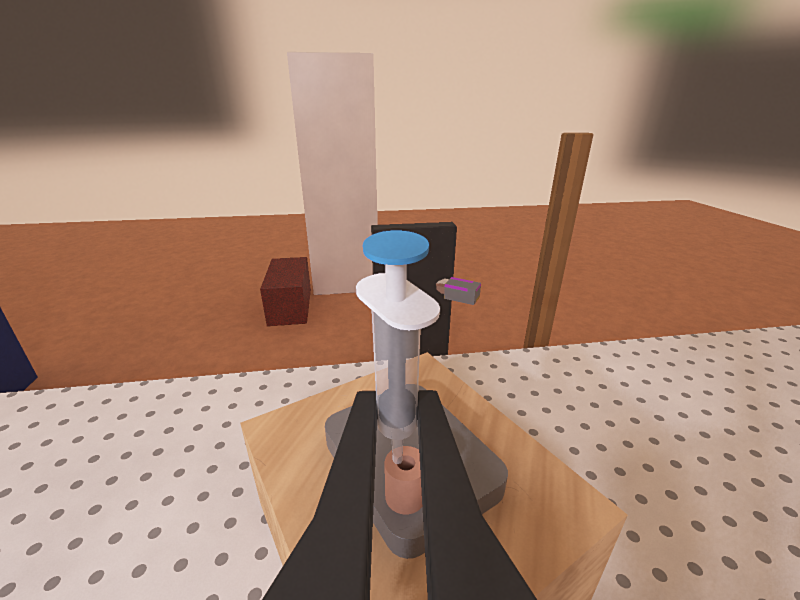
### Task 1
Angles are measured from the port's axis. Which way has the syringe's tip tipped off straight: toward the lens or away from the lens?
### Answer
Away from the lens, by 7°.
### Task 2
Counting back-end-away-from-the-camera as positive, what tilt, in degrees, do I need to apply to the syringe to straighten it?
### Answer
7 degrees
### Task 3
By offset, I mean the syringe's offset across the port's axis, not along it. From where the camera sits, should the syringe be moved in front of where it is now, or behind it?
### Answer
behind
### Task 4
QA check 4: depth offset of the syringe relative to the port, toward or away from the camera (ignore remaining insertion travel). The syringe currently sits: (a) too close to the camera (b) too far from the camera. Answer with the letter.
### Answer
a
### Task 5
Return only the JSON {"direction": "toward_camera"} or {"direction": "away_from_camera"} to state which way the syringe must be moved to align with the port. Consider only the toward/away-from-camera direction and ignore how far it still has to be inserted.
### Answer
{"direction": "away_from_camera"}
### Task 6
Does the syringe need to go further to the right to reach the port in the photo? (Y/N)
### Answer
Y
